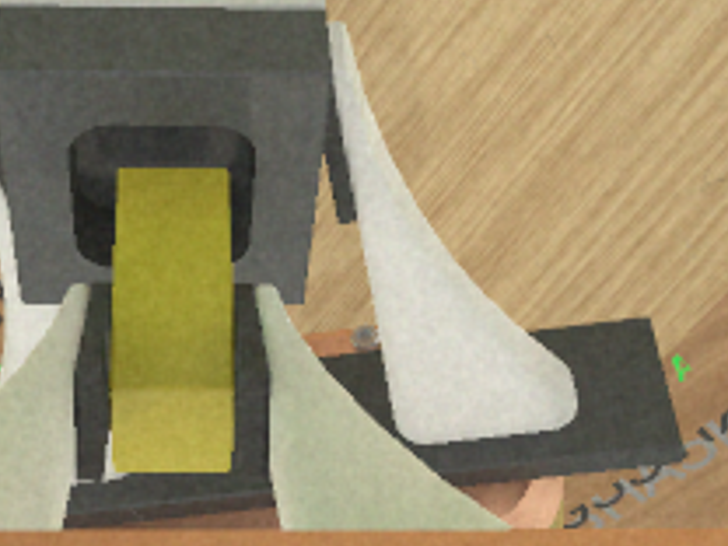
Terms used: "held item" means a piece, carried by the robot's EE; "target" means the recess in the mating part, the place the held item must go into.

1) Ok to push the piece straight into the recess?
Yes. It's lined up and straight, so push it straight in.
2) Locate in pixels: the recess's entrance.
(162, 201)
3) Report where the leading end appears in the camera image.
(173, 213)
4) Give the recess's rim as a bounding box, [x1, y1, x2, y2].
[68, 125, 256, 268]
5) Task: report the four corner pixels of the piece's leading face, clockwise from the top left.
(117, 165), (229, 166), (224, 258), (121, 257)
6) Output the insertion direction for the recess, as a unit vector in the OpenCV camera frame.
[-0.02, -0.77, 0.64]
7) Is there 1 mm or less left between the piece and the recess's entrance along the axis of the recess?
Yes
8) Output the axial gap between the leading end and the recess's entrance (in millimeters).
0.2
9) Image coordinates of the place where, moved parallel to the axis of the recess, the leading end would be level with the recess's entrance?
(173, 212)
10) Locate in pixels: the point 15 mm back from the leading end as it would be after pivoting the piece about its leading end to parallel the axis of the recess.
(172, 325)
